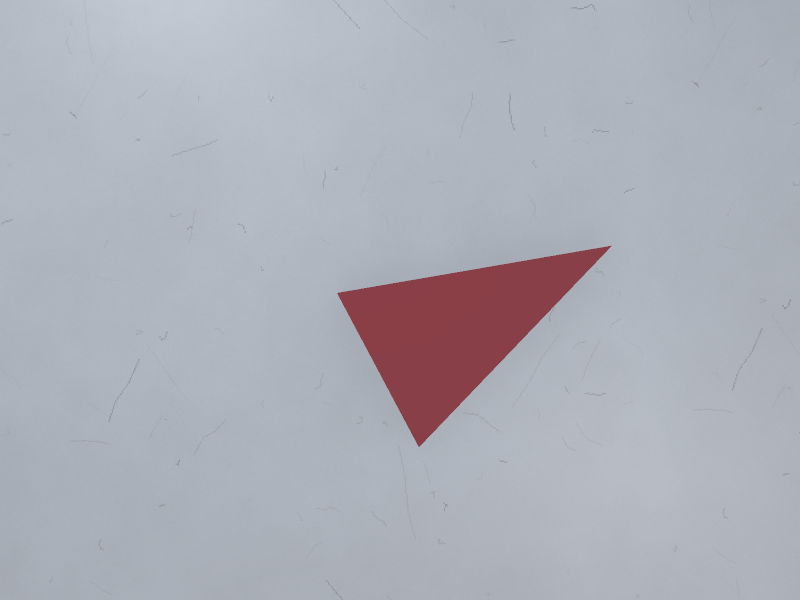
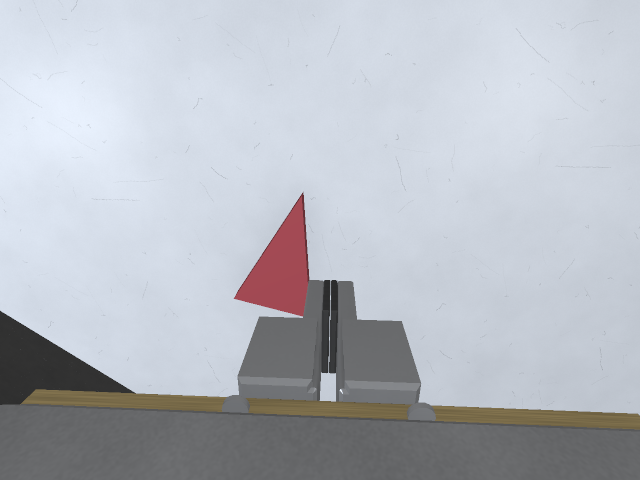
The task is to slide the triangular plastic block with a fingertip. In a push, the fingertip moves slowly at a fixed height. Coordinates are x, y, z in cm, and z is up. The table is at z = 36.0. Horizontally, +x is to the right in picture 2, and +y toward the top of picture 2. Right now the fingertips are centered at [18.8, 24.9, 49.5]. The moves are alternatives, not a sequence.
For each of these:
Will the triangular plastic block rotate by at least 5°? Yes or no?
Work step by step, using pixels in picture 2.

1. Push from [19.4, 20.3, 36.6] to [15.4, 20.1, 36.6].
Center of mass: [282, 270]
Path: [339, 267] to [285, 269]
The line of the push goes through the center of mass.
That leaves almost no lever to turn it.
Answer: No

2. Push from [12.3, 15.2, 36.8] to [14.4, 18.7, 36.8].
Center of mass: [282, 270]
Path: [248, 325] to [272, 287]
The line of the push goes through the center of mass.
That leaves almost no lever to turn it.
Answer: No

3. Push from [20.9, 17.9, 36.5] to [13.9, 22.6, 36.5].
Center of mass: [282, 270]
Path: [359, 295] to [263, 236]
Looking along the push, its line passes 1.4 cm right of the center of mass.
Pushing on the right turns it counterclockwise.
Answer: Yes
